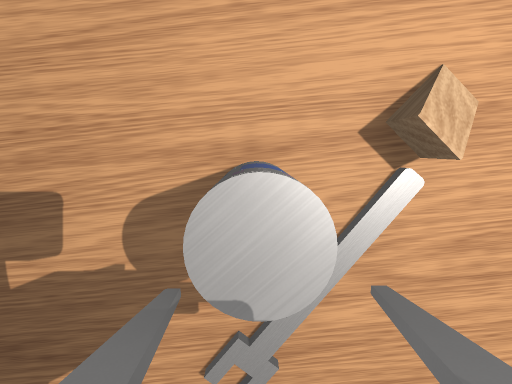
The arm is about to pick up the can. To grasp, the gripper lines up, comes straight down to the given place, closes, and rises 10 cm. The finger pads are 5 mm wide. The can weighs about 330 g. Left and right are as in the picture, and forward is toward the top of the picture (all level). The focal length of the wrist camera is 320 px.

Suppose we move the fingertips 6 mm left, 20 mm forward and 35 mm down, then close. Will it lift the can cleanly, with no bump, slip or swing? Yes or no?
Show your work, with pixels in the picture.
Open fingertips: (182, 229) and (338, 227)
Their height above the table: 80 mm
Way in: clear.
The fingers overlap it by 42 mm from their tips.
Width at the pads: 65 mm
Once gripped, the pads press on it head-on.
Weight: about 330 g
Center of mass: (257, 218), 2 mm horizontally from the middle of where it's gripped
The pads can hold that.
Answer: Yes
